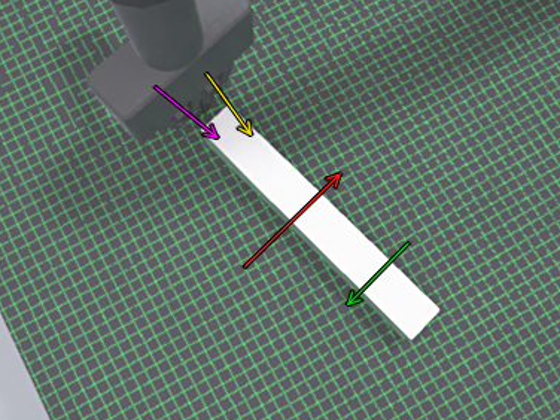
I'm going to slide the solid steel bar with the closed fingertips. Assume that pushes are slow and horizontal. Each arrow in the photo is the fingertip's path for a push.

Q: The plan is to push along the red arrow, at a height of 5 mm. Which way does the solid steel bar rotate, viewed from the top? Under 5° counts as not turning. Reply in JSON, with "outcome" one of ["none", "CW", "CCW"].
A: {"outcome": "CW"}
